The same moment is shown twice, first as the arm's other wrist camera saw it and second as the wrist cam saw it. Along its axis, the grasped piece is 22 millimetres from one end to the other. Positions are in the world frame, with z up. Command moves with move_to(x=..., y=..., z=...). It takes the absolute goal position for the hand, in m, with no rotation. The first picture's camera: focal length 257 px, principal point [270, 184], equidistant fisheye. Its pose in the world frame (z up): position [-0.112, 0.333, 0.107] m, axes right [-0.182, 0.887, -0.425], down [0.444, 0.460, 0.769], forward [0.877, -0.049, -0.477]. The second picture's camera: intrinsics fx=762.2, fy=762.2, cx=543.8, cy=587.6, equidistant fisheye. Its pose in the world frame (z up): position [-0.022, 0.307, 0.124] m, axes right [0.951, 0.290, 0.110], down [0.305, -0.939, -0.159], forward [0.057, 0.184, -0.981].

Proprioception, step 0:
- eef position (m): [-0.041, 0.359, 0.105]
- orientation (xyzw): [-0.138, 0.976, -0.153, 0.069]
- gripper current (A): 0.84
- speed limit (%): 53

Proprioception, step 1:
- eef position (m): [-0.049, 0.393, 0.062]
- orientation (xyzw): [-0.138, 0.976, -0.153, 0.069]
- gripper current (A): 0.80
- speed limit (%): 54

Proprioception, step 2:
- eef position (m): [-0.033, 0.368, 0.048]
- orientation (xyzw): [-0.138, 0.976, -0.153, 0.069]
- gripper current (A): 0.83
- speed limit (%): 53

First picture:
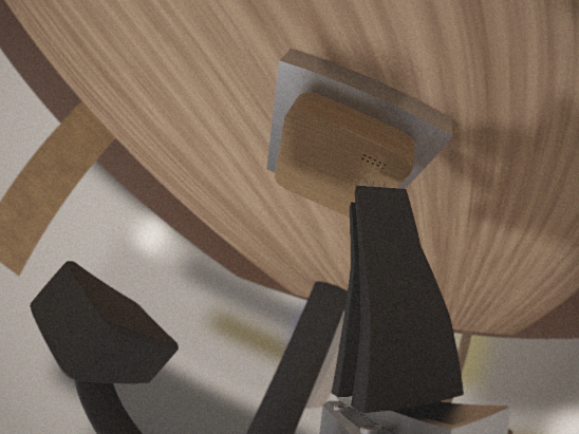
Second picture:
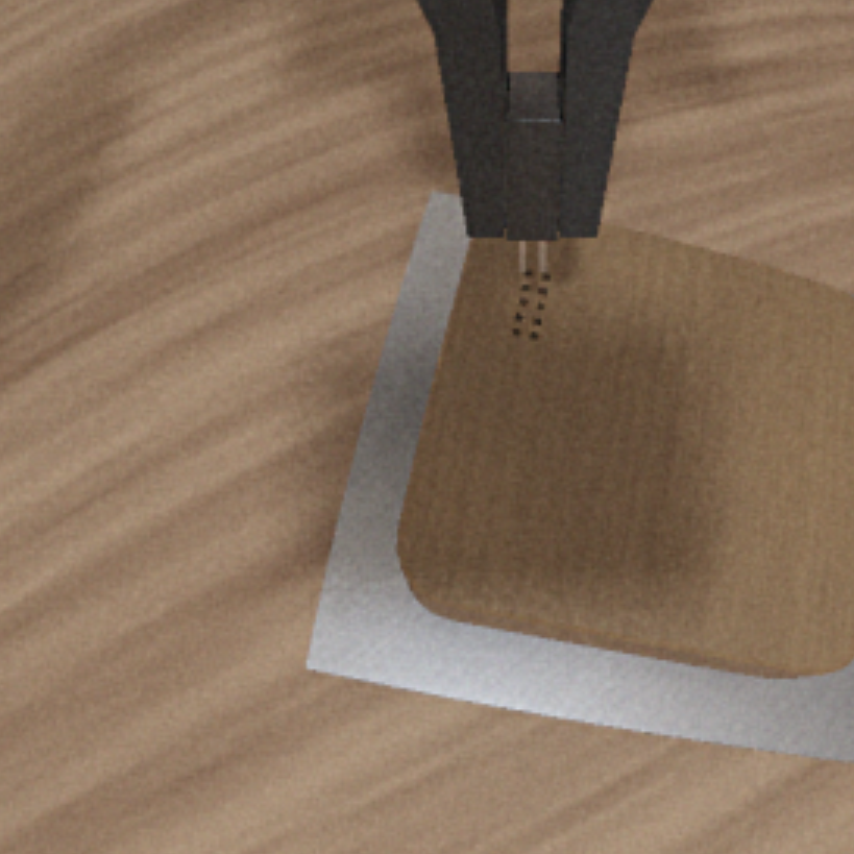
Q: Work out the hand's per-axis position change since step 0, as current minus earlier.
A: [0.008, 0.009, -0.057]
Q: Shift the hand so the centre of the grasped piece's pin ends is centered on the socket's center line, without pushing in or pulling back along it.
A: move_to(x=-0.031, y=0.367, z=0.048)
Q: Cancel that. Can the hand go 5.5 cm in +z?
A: move_to(x=-0.033, y=0.368, z=0.103)
